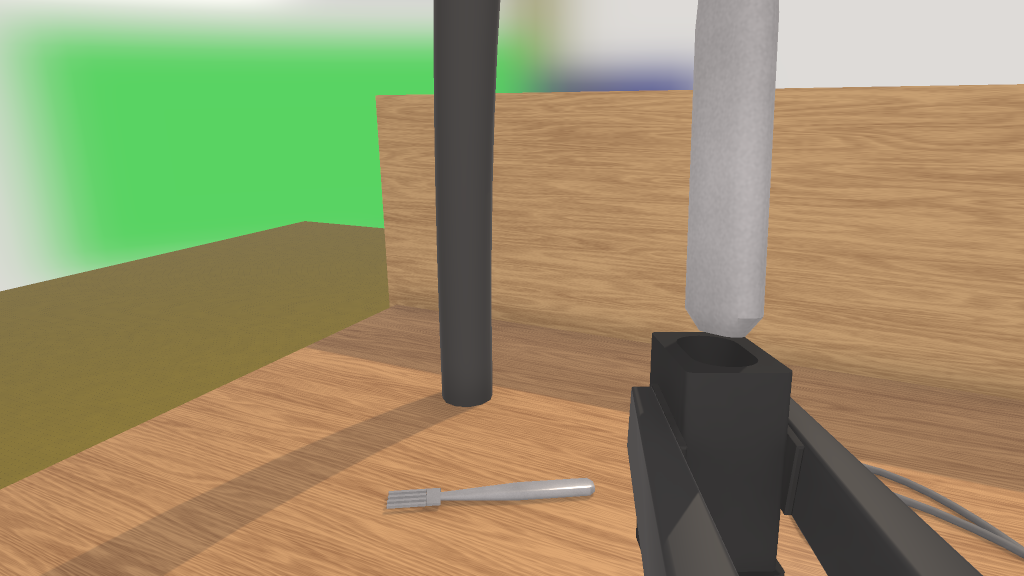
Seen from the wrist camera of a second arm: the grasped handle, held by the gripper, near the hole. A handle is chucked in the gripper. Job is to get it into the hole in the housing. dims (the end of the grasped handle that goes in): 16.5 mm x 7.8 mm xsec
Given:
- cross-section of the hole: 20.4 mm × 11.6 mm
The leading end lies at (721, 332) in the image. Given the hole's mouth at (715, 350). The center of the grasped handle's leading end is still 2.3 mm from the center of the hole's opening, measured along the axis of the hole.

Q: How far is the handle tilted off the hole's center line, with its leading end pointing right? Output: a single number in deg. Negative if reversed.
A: +1
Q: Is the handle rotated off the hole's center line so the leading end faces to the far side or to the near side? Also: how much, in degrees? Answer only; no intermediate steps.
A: Near side, 4°
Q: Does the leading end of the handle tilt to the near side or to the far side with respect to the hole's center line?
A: Near side
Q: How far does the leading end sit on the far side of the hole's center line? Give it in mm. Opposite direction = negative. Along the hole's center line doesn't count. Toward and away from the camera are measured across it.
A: +4.3
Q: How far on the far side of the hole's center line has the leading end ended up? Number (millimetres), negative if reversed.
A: +4.3
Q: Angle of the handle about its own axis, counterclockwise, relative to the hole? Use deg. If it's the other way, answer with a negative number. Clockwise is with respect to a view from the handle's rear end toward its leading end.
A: +27
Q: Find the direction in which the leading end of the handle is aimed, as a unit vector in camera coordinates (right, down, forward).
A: [-0.01, 0.99, 0.11]
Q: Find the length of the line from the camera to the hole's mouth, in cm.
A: 12.4 cm
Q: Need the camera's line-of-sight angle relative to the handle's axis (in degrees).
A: 80°
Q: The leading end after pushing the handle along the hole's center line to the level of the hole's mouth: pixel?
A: (720, 344)
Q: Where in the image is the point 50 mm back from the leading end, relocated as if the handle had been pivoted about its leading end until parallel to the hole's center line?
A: (739, 54)
